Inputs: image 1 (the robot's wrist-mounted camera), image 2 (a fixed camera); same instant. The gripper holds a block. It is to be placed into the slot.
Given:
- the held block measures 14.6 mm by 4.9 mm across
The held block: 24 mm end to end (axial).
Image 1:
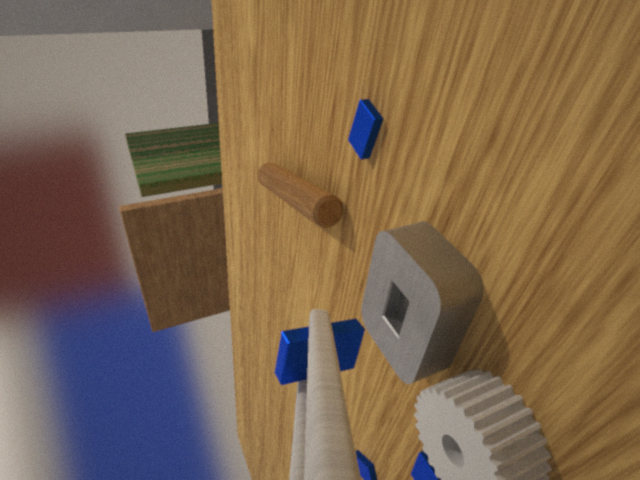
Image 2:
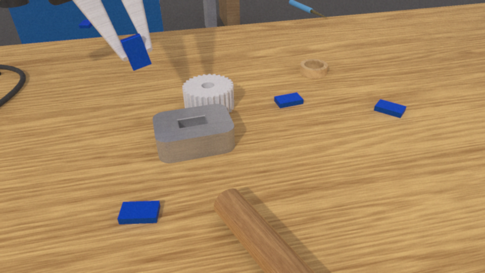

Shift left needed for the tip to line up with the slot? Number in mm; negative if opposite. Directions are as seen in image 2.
-31
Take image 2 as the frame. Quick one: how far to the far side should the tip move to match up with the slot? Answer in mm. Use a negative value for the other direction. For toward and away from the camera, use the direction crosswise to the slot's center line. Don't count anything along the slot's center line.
-26
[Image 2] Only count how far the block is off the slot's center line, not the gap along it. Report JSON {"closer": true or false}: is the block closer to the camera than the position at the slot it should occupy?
{"closer": false}
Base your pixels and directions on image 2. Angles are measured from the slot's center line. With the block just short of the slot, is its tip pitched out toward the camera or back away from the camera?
Back away from the camera
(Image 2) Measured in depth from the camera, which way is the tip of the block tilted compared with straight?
Away from the camera
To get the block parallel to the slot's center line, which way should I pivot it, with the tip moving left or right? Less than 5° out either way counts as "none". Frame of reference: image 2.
left
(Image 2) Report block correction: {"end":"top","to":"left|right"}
{"end":"top","to":"right"}
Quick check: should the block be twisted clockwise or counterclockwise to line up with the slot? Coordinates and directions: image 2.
clockwise
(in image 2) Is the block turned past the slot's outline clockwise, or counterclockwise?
counterclockwise
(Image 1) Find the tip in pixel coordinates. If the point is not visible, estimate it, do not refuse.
[356, 343]
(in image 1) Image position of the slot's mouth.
[394, 309]
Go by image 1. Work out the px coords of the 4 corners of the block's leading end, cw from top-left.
[357, 318], [366, 328], [355, 368], [346, 357]
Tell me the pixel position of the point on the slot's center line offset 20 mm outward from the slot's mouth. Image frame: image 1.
[352, 323]
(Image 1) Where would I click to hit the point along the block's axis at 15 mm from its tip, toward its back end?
[310, 352]
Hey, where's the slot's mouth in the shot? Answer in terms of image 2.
[192, 121]
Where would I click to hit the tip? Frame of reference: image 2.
[142, 66]
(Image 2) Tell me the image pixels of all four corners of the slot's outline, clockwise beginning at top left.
[177, 119], [204, 115], [207, 123], [179, 127]
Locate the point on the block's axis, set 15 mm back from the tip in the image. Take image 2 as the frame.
[134, 48]
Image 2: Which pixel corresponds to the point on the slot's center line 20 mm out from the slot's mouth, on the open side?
[189, 98]
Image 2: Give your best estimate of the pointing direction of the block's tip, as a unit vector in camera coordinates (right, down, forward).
[0.19, 0.76, 0.63]
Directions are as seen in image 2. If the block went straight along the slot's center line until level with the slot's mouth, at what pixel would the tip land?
[150, 109]
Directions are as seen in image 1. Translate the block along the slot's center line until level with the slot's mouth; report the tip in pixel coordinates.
[458, 307]
